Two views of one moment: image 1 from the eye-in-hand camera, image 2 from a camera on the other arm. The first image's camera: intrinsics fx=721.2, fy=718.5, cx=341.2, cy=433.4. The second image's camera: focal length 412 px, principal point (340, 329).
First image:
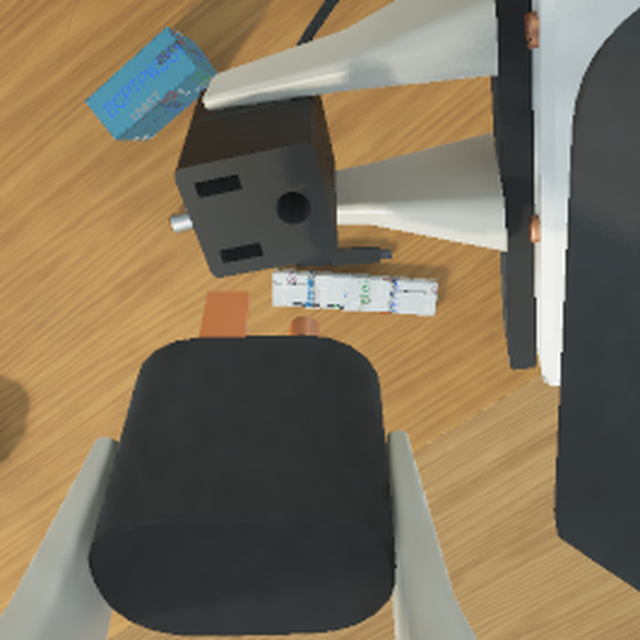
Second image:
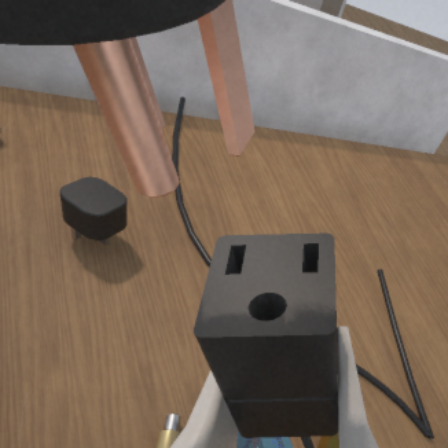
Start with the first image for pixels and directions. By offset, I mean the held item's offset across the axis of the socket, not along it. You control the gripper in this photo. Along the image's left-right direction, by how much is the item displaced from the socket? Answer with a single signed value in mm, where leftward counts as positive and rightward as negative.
-3.1 mm
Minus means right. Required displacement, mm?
3.1 mm
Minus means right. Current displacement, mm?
-3.1 mm
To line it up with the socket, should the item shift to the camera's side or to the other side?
the camera's side
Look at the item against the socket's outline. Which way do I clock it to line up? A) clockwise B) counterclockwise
B
